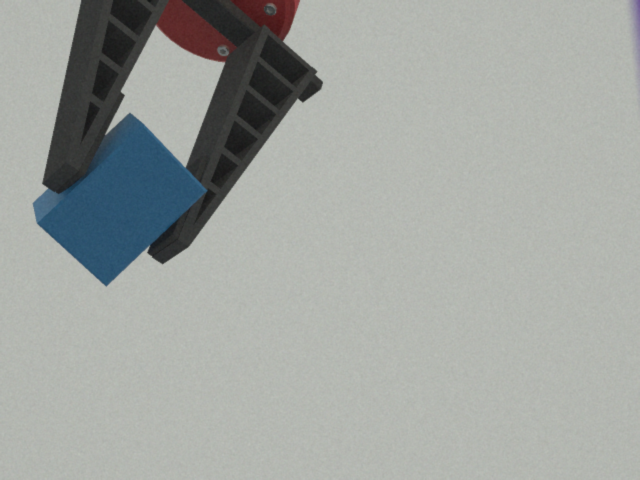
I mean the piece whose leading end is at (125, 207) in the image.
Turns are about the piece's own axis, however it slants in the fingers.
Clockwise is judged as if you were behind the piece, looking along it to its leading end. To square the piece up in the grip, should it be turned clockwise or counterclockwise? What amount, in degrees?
10° clockwise
